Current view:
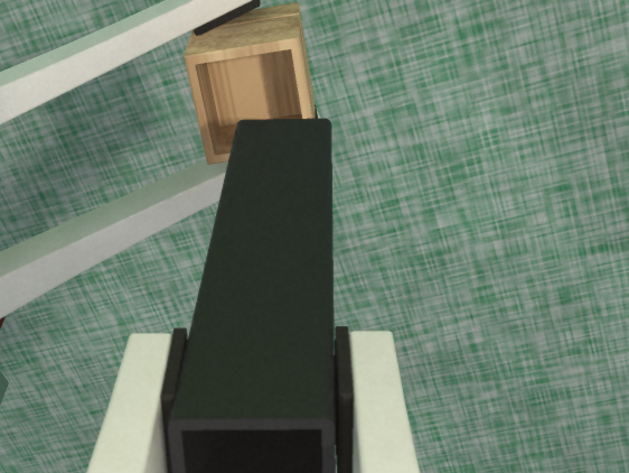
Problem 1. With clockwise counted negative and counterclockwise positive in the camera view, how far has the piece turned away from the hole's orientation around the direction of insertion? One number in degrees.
-8°

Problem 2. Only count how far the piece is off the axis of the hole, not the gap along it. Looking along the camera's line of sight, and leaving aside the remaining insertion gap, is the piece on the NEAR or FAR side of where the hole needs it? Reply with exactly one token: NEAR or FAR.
FAR

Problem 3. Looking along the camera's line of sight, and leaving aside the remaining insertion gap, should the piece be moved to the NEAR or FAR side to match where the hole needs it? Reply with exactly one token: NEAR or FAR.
NEAR

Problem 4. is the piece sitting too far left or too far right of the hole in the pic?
too far right

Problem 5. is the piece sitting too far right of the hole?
yes

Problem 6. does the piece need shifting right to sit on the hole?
no

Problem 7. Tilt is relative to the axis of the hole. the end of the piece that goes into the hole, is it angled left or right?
right
